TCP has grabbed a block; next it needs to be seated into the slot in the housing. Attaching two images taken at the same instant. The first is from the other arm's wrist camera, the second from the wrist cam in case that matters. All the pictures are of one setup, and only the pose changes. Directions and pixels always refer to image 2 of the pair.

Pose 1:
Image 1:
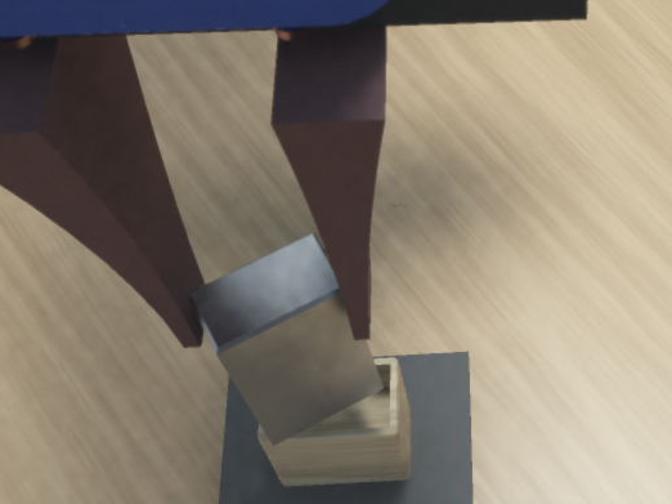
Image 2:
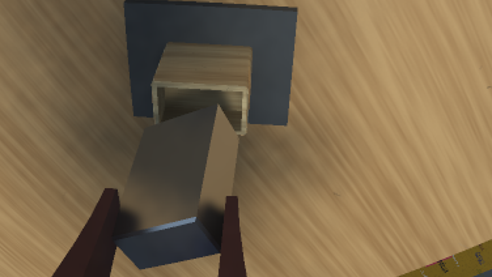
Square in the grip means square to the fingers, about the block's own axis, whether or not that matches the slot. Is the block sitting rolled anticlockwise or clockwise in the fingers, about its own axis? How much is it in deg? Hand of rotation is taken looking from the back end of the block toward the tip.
Anticlockwise, 27 deg
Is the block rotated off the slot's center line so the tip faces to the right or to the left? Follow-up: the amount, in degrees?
Right, 1 deg
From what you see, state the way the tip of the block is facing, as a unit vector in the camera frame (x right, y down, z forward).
[0.02, -0.58, 0.81]

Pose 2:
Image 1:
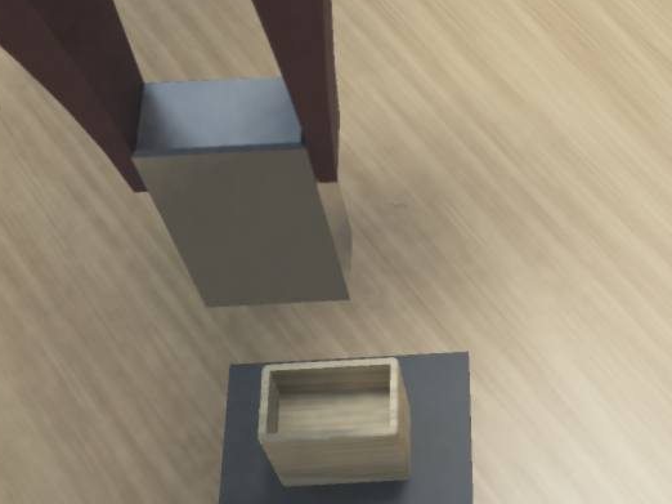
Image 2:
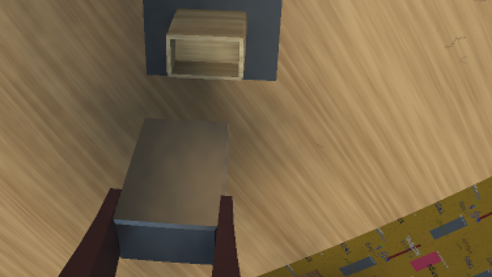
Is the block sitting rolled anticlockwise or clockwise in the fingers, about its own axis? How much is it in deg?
0 deg
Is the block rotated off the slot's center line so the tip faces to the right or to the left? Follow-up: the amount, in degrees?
0 deg
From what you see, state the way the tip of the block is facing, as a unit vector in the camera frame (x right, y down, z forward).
[-0.03, -0.52, 0.85]

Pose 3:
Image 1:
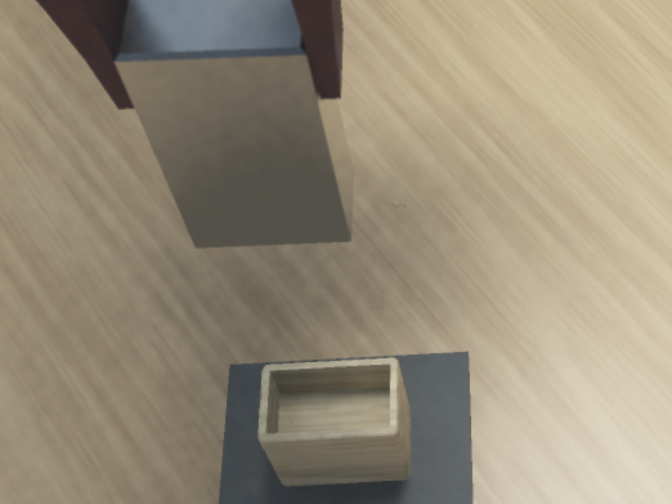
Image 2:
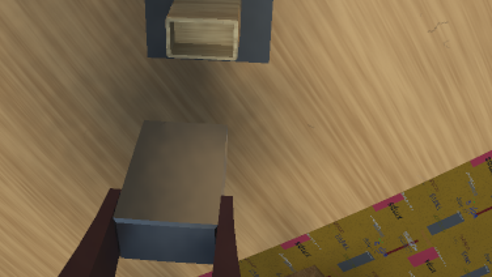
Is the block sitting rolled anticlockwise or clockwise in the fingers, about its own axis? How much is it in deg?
0 deg
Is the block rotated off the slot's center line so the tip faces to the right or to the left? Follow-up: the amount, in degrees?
0 deg
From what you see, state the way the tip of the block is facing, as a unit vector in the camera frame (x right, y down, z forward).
[-0.04, -0.50, 0.87]

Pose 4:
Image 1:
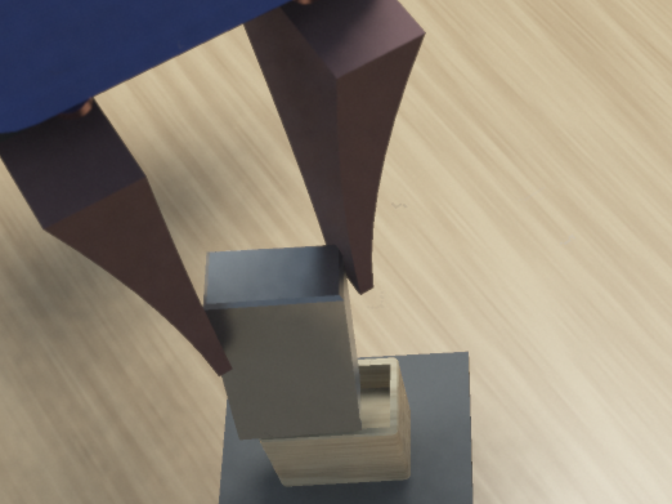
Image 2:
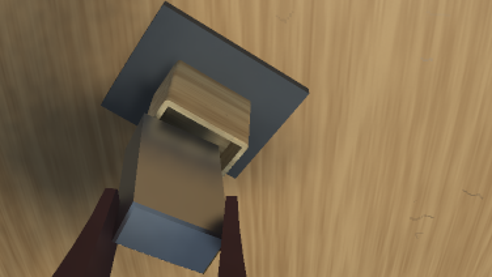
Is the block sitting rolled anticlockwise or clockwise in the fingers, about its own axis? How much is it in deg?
Clockwise, 28 deg
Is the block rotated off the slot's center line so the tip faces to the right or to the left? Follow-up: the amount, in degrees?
Left, 6 deg
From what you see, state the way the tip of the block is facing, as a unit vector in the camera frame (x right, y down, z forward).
[-0.17, -0.44, 0.88]

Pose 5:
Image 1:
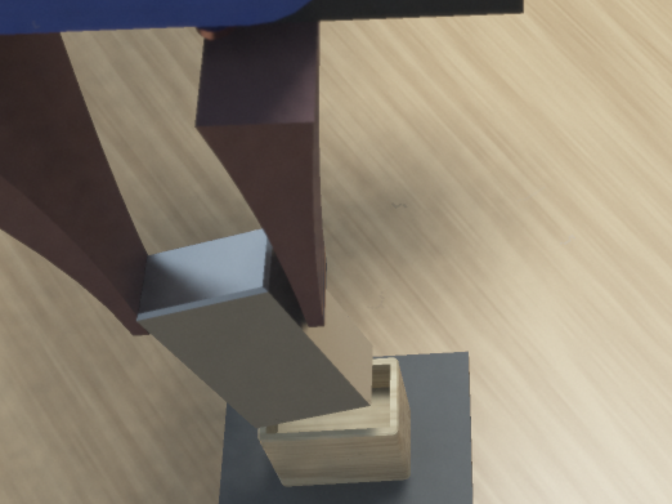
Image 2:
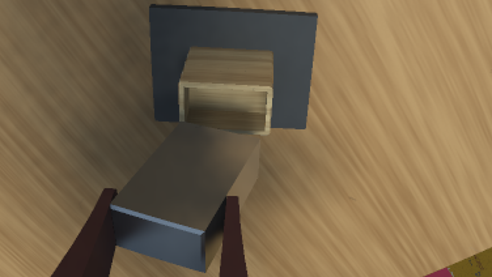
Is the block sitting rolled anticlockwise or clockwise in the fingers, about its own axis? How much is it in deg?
Clockwise, 1 deg
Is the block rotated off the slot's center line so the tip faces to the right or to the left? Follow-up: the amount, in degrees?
Right, 16 deg
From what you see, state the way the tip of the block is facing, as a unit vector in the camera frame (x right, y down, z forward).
[0.25, -0.43, 0.87]
